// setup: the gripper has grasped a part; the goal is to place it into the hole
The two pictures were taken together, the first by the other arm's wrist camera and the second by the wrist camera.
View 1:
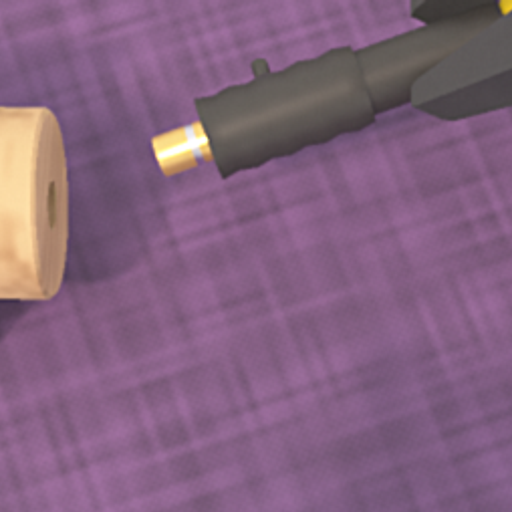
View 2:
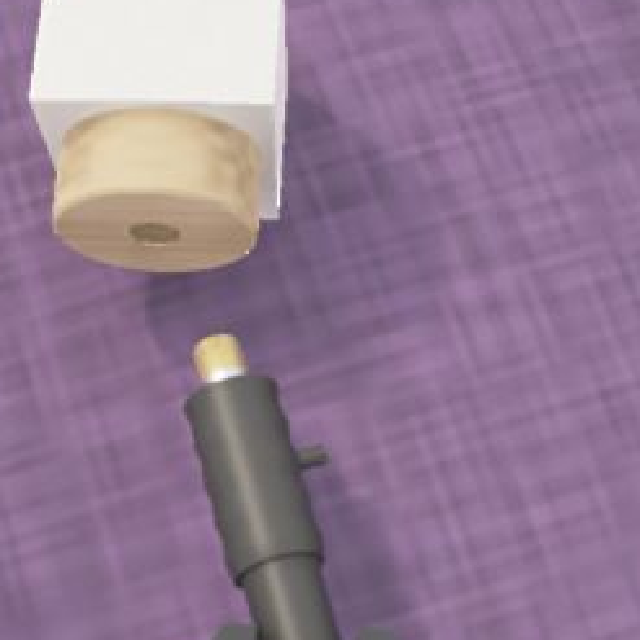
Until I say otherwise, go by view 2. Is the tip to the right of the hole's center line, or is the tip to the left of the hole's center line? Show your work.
Tip at [215, 346], hole at [154, 234]
Gap along the axis ≈ 10.3 mm
Pushed straight in, it lands at [223, 241]
Its miss has a component of 69.5 px right
Scale that way ≈ 10.94 px/mm
Offset = 69.5 / 10.94 = 6.4 mm
So: Right

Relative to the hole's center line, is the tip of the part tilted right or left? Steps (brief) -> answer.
Tip at [215, 346]
20 mm back along its center line: [273, 548]
If it were straight, that would be at [200, 565]
The difference has a component of 69.4 px right
At about 11.7 px/mm, that's 69.4 / 11.7 = 5.9 mm
Its rear end leans asin(5.9 / 20) = 17° that way, so its tip points left
So: Left

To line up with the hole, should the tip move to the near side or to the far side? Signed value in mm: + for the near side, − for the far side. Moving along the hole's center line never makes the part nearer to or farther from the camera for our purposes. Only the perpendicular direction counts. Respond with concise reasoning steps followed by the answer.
View 2: tip at [215, 346], hole at [154, 234]
View 1: tip at [159, 157], hole at [52, 205]
Let g be the gap along the axis, d the offset away from view 2's camera, and s the offset to the right in view 2
s ≈ 6.4 mm
In view 2 it looks 9.6 mm out along the axis: 0.92 g + 0.4 d - 0.01 s = 9.6
In view 1 it looks -5.1 mm across the axis (down is positive): 0.56 d - 0.83 s = -5.1
Solving: g = 10.3 mm, d = 0.4 mm
So: 0.4

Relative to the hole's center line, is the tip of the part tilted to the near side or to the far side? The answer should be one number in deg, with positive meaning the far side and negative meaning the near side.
11
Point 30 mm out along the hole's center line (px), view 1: [349, 211]
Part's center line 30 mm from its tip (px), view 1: [435, 57]
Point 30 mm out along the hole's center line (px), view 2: [127, 555]
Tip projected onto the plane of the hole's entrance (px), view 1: [58, 155]
